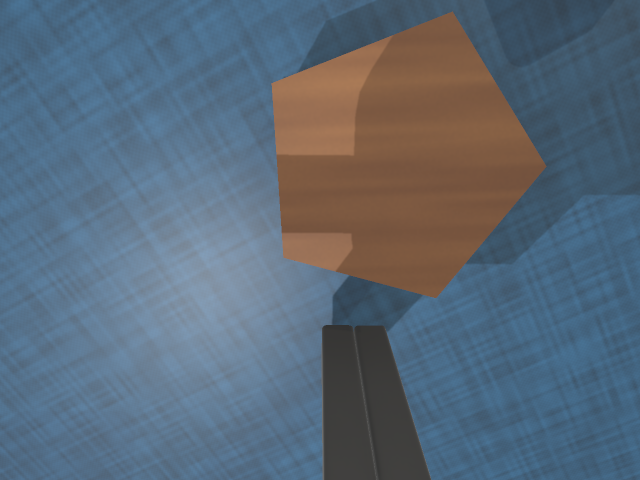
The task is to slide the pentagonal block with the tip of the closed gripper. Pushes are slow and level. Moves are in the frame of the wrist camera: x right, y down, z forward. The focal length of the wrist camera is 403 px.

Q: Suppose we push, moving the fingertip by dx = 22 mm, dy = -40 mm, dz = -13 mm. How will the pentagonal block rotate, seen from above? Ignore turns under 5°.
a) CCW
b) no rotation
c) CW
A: a
